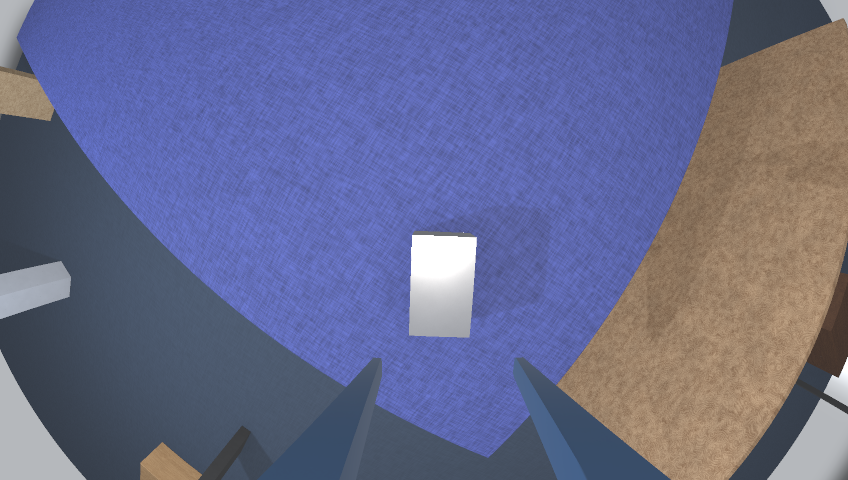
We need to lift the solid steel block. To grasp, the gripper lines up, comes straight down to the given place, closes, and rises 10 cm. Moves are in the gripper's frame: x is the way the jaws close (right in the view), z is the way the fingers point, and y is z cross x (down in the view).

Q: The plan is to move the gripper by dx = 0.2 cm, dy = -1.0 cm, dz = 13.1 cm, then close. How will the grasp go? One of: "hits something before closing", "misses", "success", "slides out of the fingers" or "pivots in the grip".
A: success

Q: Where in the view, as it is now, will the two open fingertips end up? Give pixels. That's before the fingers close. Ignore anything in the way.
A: (405, 282) and (478, 283)

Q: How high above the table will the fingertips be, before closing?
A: 2.4 cm

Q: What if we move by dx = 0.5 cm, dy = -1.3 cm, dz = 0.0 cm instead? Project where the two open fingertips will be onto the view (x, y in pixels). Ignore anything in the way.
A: (390, 342) and (525, 341)

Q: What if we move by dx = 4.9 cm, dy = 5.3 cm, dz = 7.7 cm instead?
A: (464, 379) and (543, 375)

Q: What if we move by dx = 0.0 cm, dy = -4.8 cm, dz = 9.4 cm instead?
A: (399, 242) and (486, 243)

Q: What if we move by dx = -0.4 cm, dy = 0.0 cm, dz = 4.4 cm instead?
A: (384, 331) and (489, 331)

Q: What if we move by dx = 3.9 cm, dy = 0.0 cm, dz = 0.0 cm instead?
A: (464, 367) and (585, 359)

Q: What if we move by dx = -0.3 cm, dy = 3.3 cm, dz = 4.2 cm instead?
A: (388, 379) and (488, 379)

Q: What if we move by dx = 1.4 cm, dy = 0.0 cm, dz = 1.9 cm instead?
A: (413, 350) and (530, 348)
